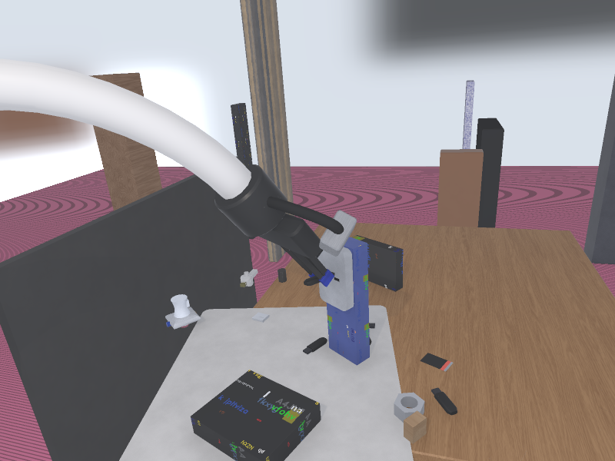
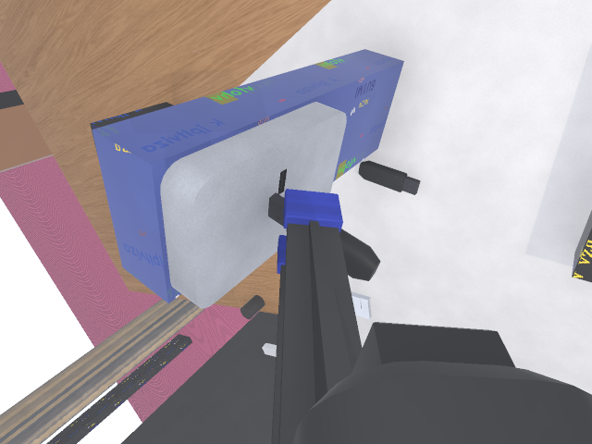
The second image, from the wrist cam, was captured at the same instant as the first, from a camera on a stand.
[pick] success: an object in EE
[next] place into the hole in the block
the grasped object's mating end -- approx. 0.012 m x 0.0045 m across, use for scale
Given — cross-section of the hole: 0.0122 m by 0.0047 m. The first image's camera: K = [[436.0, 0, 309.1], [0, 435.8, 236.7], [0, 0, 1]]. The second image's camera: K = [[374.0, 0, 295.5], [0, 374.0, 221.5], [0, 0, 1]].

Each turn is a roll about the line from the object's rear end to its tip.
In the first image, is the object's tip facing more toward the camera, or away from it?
away

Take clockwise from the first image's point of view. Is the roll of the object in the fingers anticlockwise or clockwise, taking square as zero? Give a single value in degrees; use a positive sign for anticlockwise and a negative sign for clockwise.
+10
